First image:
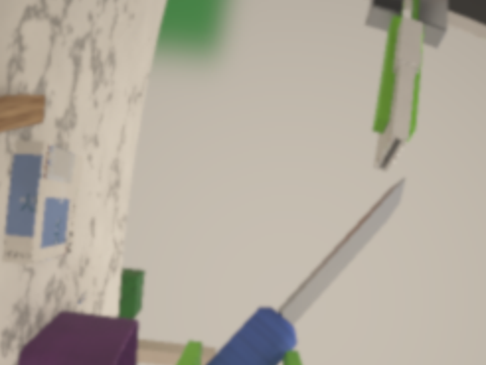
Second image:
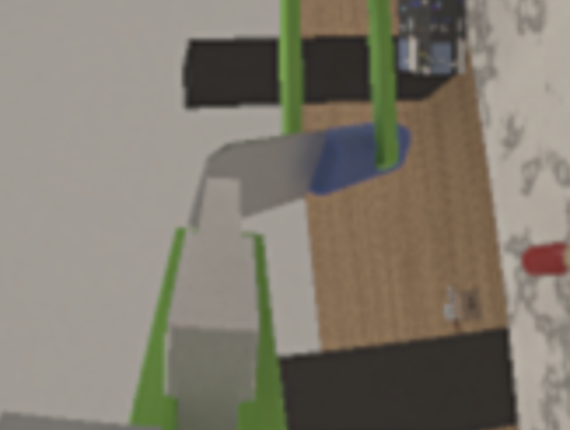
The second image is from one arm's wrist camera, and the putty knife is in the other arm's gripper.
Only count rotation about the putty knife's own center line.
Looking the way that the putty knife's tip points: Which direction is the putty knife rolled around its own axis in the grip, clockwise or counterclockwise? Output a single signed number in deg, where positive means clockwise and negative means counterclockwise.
-15

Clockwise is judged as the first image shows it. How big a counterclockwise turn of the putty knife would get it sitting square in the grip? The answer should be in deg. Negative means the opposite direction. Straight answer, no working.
-15

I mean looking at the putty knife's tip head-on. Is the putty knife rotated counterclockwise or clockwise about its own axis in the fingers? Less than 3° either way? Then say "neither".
Clockwise

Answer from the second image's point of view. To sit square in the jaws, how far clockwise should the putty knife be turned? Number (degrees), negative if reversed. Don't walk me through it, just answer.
-15
